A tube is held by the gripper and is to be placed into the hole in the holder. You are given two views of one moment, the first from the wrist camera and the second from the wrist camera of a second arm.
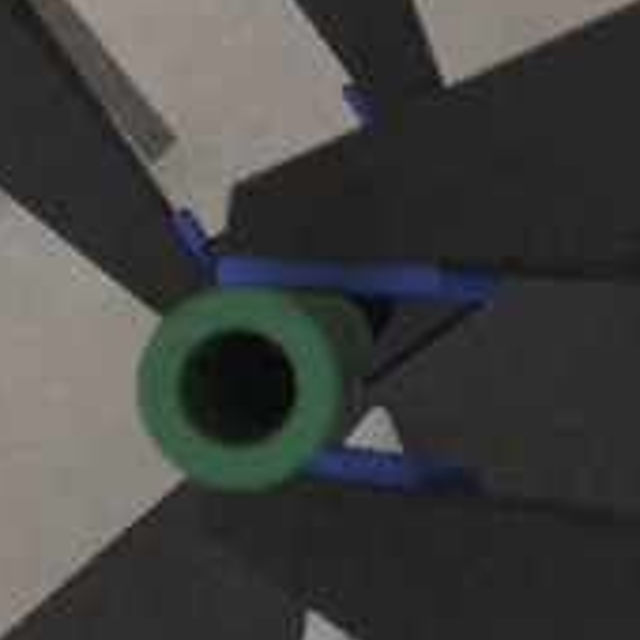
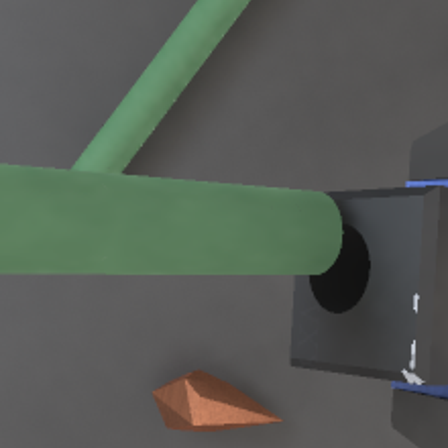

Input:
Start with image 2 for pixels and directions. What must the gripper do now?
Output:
Tilt the tube's back end 3° up in the image, pivoting on its tip. Move the tube 5.2 mm down in the image and 3.5 mm towards the camera. Then guide it straight in.
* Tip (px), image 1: [325, 341]
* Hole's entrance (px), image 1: [344, 300]
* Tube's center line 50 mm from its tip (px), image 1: [307, 350]
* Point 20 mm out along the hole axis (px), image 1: [332, 305]
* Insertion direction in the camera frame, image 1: [0.18, -0.07, 0.98]
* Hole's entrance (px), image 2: [338, 268]
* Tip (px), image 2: [314, 233]
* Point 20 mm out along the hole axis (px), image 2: [237, 259]
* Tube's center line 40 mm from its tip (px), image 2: [82, 222]
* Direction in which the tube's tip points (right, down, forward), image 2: [0.72, -0.02, 0.70]
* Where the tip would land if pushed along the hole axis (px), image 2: [327, 234]
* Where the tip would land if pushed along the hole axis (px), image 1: [327, 340]
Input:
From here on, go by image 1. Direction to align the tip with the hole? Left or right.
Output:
Right
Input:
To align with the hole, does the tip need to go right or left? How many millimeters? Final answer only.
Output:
Right, 2.4 mm
